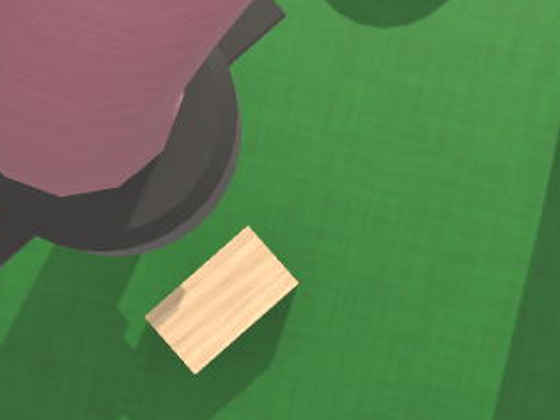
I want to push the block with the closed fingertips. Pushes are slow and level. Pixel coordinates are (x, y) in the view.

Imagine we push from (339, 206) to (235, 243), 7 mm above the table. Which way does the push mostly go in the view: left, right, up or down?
left

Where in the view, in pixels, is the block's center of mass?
(222, 300)

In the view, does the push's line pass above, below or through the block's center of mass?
Above it

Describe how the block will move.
It slides, and turns counterclockwise by about 10° (seen from above).
